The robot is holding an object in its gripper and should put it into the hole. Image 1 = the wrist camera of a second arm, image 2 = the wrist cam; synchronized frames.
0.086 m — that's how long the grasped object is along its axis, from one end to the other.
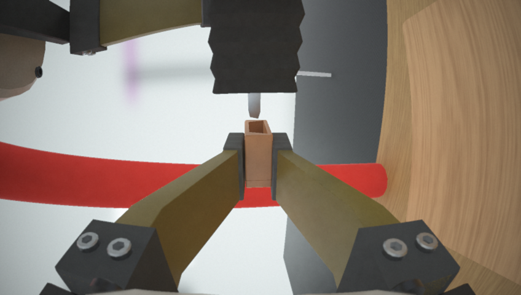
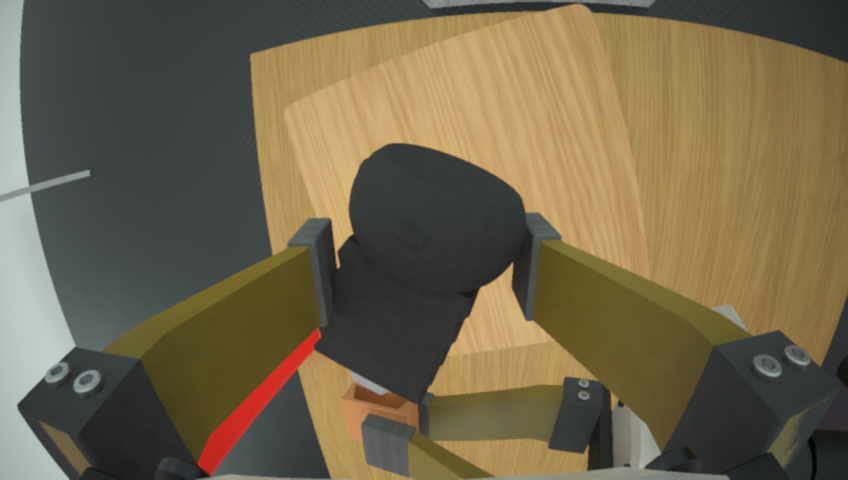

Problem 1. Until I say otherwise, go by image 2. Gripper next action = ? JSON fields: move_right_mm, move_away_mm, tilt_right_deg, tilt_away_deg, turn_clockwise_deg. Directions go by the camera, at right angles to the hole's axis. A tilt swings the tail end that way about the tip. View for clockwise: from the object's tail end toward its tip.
{"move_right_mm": 3.4, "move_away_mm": 0.0, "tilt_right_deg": -19, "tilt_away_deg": 11, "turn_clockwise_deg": 0}
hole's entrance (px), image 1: [257, 126]
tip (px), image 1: [253, 109]
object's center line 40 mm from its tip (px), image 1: [253, 23]
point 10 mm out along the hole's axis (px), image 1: [257, 104]
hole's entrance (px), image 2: [379, 397]
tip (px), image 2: [368, 384]
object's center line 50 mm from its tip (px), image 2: [410, 280]
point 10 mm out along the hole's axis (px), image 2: [376, 378]
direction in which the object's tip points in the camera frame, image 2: [-0.33, 0.84, 0.43]
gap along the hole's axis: 7.2 mm
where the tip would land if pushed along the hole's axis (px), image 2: [370, 398]
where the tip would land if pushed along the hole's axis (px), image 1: [253, 124]

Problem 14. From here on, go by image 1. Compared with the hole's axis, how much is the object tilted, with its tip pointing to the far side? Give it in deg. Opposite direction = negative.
22
